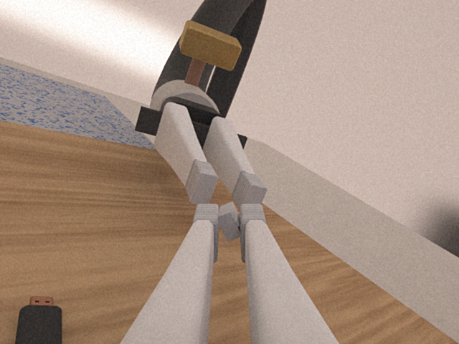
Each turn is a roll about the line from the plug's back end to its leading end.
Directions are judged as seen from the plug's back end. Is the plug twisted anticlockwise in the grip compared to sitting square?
yes
